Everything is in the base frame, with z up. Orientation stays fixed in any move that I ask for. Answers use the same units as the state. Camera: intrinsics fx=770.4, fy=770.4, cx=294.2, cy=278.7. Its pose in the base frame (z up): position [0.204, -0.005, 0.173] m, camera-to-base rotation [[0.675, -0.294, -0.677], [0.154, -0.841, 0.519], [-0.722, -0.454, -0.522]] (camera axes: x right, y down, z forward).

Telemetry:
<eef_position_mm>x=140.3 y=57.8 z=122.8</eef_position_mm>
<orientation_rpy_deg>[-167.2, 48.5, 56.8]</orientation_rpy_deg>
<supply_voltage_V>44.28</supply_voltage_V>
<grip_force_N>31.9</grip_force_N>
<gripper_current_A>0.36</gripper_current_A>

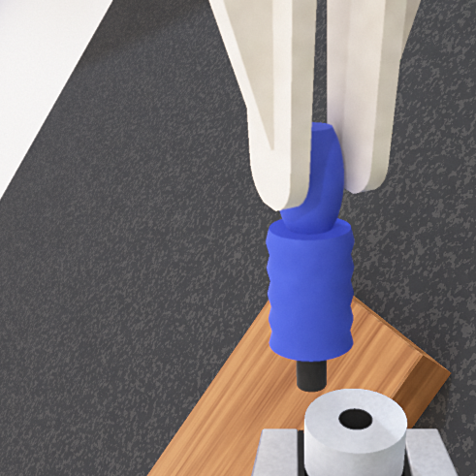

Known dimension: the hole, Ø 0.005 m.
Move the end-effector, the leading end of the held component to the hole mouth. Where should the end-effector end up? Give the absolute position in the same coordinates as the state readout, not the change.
x=144.7 y=53.7 z=117.2
